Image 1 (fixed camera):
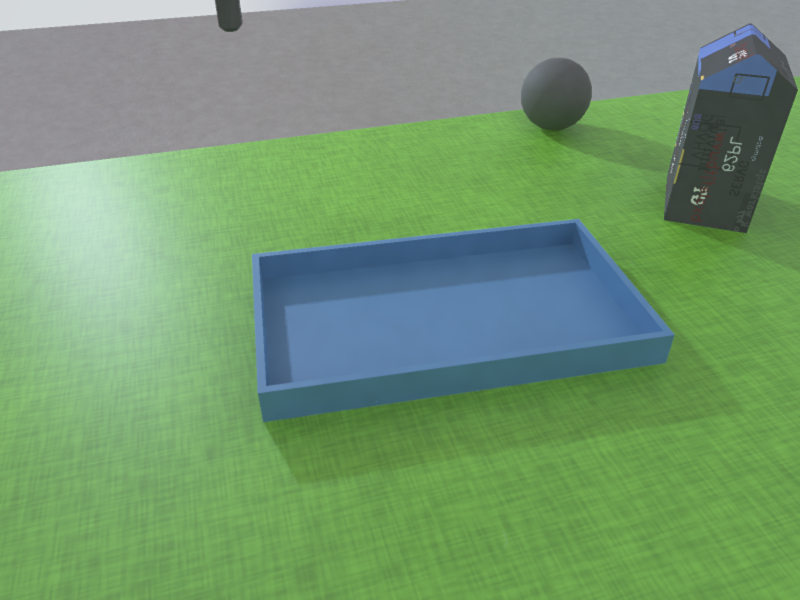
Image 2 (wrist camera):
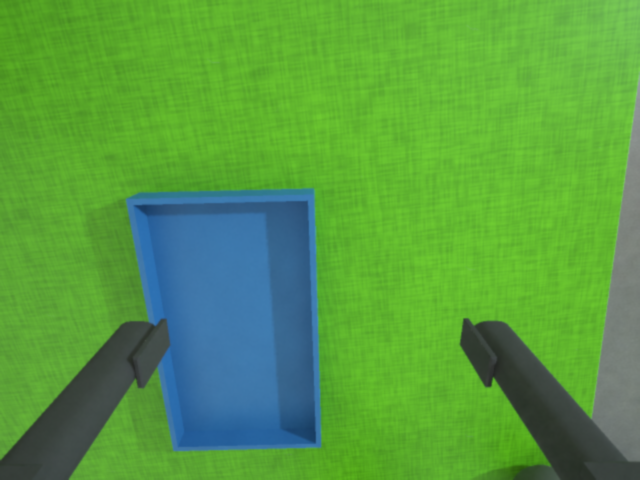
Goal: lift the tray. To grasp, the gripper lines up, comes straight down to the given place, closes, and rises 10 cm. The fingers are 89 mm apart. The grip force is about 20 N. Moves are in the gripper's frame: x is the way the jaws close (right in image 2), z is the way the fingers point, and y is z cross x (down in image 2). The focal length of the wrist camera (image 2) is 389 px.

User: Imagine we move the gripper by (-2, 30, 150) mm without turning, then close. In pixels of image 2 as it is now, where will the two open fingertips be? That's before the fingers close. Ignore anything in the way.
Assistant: (248, 250) and (376, 250)

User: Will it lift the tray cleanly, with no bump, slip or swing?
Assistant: Yes.
